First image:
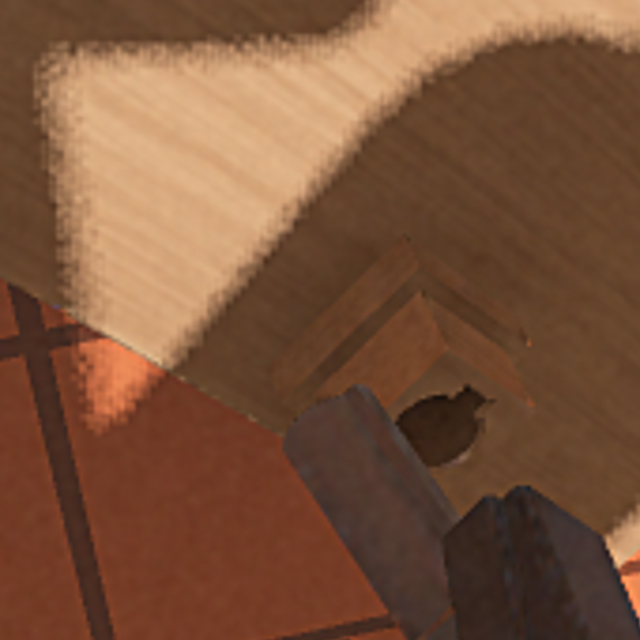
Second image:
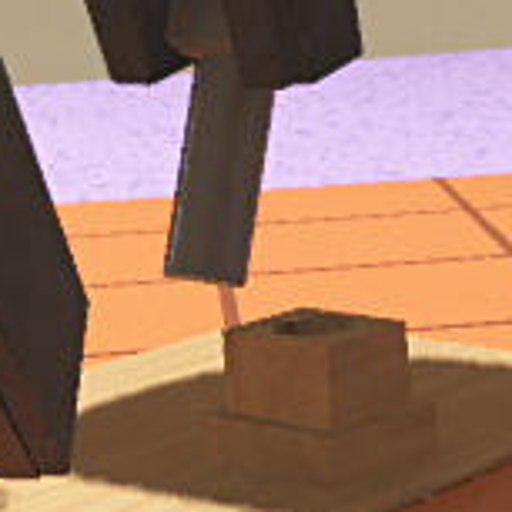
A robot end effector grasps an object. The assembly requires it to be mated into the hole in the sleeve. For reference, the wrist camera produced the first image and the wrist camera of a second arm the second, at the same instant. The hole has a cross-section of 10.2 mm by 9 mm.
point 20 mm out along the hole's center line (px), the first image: (502, 584)
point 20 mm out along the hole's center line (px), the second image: (301, 141)
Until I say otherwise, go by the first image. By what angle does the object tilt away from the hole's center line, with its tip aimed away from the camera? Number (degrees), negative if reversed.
-17
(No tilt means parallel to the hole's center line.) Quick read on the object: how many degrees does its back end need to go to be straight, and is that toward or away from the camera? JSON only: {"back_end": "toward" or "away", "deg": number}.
{"back_end": "toward", "deg": 17}
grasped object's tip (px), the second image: (206, 281)
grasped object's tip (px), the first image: (321, 426)
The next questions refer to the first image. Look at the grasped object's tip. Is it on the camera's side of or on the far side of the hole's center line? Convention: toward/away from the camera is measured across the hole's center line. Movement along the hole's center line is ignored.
camera's side
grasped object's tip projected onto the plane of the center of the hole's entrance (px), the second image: (213, 360)
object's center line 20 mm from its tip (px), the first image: (445, 608)
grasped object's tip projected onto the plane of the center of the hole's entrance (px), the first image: (299, 367)
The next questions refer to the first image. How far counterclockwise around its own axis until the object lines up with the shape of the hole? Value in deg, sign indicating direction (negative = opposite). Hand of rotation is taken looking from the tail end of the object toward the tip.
-5
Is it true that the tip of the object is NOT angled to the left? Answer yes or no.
no
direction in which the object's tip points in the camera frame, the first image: [-0.47, -0.78, 0.42]
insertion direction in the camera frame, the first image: [-0.21, -0.72, 0.66]
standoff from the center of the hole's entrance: 8.2 mm
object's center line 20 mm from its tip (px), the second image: (237, 85)
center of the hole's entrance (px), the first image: (435, 435)
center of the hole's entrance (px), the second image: (313, 325)
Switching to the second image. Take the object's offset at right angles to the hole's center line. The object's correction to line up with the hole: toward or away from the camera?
Away
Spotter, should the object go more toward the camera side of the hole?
No
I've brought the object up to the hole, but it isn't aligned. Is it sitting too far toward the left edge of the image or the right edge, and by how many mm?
The left edge, 10.7 mm
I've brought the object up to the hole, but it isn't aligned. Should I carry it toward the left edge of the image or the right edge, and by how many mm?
The right edge, 10.7 mm
